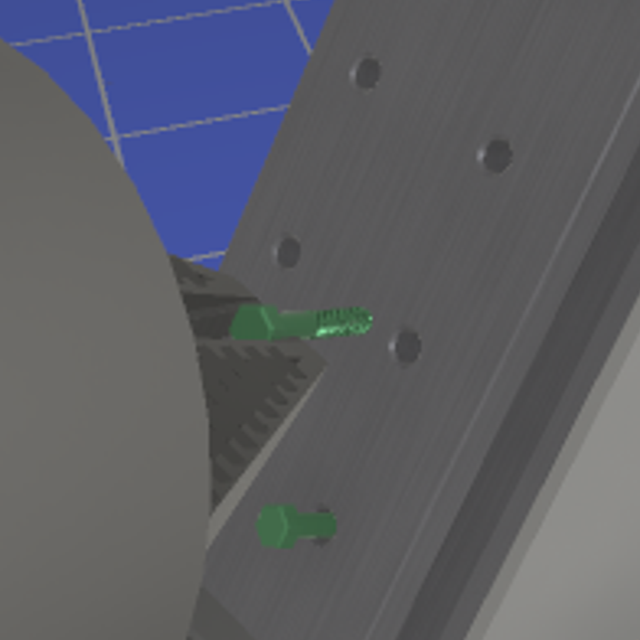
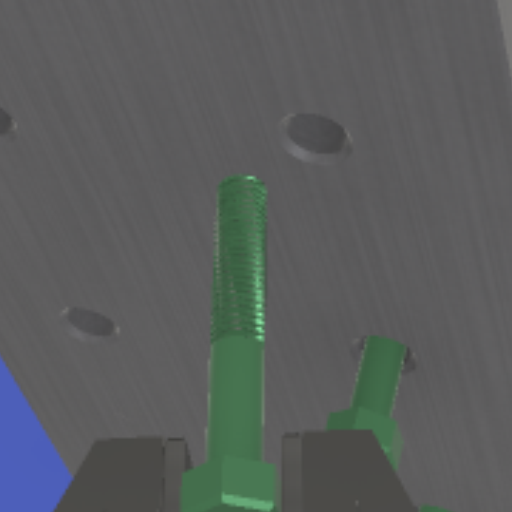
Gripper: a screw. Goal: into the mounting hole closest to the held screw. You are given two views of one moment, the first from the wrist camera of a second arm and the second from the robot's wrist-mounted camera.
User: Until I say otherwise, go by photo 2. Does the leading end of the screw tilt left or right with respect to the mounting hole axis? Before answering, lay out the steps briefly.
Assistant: Leading end at (241, 189)
20 mm back along its center line: (235, 419)
If it were straight, that would be at (164, 418)
The difference has a component of 67.4 px right
At about 14.52 px/mm, that's 67.4 / 14.52 = 4.6 mm
Its tail end leans asin(4.6 / 20) = 13° that way, so its leading end points left
=> left
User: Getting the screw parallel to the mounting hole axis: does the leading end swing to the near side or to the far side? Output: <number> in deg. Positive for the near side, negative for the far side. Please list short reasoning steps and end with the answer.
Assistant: If it were straight, the screw would be seen about 56° from end-on
It's seen about 51° from end-on
Its tail end leans 56 - 51 = 5° to the near side, so its leading end points to the far side
=> 5
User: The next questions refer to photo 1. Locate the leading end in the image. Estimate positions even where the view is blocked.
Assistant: (361, 320)
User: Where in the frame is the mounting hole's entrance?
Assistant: (405, 346)
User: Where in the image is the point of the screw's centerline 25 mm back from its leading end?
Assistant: (262, 328)
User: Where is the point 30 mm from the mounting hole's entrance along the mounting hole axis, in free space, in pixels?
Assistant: (252, 329)
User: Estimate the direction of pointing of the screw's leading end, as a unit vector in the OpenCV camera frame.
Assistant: [0.45, -0.03, 0.89]
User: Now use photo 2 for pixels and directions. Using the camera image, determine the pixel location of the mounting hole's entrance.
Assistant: (314, 139)
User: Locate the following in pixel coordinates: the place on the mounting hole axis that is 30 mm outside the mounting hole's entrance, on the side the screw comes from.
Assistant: (210, 482)
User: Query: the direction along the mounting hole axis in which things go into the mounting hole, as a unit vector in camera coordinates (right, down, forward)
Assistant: [0.24, -0.67, 0.70]
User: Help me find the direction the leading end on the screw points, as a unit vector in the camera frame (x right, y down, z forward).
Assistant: [0.00, -0.66, 0.75]
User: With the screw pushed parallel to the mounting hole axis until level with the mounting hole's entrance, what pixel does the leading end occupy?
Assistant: (263, 125)
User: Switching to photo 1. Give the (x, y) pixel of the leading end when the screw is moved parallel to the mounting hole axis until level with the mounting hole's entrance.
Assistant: (392, 324)
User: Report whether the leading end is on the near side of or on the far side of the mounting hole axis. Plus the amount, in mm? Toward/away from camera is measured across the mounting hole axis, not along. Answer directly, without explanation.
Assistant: far side, 3.1 mm
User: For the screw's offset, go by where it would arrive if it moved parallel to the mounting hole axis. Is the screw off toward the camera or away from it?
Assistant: away
